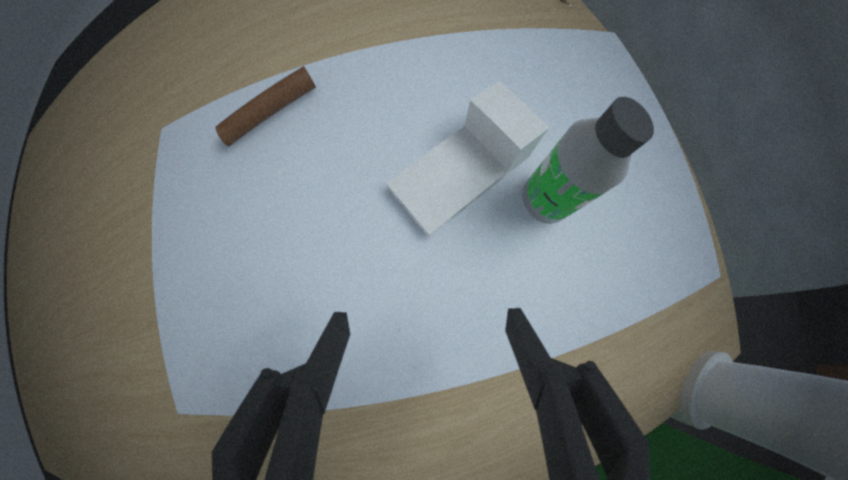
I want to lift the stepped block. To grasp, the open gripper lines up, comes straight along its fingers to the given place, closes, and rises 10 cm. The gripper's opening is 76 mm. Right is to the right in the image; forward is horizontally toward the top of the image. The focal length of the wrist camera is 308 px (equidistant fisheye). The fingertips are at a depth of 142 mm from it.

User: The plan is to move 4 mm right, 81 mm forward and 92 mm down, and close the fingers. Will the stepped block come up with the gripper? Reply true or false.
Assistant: false
